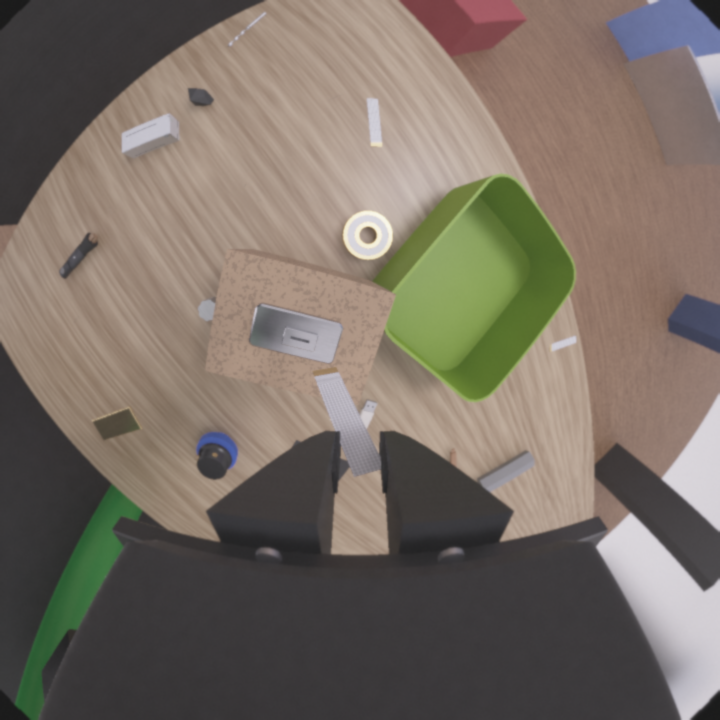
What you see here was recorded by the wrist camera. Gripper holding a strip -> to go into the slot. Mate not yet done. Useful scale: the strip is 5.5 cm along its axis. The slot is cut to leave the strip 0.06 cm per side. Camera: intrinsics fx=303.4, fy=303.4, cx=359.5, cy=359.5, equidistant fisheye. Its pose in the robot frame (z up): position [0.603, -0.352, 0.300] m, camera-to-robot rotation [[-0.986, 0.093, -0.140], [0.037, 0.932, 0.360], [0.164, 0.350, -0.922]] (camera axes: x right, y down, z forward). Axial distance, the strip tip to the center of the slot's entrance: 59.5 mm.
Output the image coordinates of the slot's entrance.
(299, 340)
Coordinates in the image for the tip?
(324, 369)
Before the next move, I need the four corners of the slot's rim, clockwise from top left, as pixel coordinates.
(290, 336), (309, 340), (308, 343), (290, 339)
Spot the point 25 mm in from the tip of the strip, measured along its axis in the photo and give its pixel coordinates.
(341, 408)
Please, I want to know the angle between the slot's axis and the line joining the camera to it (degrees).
17
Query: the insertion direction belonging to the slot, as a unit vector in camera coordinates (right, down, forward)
[-0.16, -0.35, 0.92]
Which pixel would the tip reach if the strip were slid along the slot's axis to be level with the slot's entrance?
(319, 332)
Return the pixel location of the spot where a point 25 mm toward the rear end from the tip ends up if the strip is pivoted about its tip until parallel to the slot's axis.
(328, 395)
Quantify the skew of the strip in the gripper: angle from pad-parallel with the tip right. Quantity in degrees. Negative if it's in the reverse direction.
-20
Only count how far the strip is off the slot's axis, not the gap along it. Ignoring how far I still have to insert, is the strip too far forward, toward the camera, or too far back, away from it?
It's too far forward.
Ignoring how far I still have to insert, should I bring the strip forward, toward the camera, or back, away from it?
I should bring it back.
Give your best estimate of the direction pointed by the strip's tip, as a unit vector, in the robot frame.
[0.18, -0.26, -0.95]
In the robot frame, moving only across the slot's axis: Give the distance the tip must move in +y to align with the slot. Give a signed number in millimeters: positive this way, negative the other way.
3.6
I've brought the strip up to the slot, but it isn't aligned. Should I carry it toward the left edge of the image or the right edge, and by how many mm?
The left edge, 12.1 mm
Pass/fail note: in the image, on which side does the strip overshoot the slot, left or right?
Right
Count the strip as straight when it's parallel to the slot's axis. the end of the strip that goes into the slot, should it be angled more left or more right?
right
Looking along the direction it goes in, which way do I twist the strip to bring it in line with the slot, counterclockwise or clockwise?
Twist it 19° clockwise.
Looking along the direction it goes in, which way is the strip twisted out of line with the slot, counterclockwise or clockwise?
It's twisted 19° counterclockwise out of line.
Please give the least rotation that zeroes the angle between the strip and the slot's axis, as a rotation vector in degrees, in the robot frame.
[15, 10, 0]
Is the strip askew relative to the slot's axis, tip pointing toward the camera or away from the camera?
Toward
